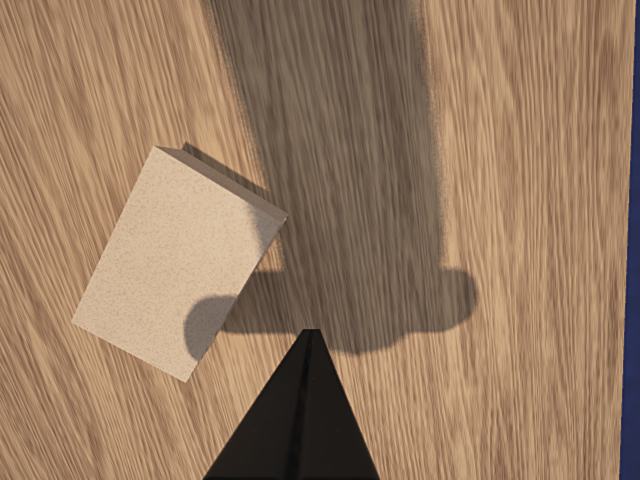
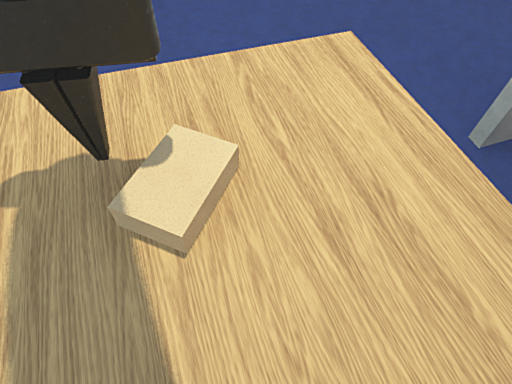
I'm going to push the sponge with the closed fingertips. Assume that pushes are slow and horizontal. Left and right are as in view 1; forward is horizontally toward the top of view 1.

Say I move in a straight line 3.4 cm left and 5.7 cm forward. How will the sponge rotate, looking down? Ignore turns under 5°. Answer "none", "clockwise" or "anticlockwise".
anticlockwise

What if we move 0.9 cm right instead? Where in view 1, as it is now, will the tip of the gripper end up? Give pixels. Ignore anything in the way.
(328, 338)
